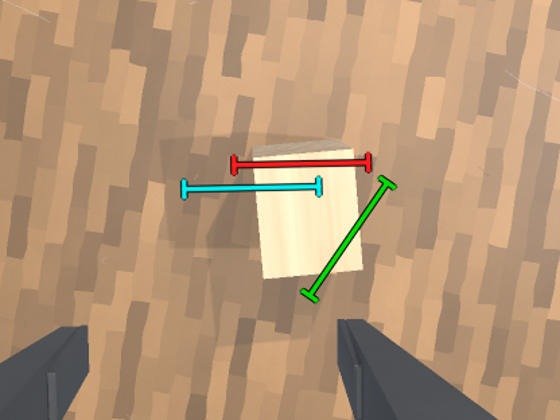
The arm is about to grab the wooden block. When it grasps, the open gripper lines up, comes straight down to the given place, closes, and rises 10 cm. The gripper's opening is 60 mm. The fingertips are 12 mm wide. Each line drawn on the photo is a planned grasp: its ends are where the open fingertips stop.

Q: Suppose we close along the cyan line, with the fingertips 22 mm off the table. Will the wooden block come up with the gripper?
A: No.
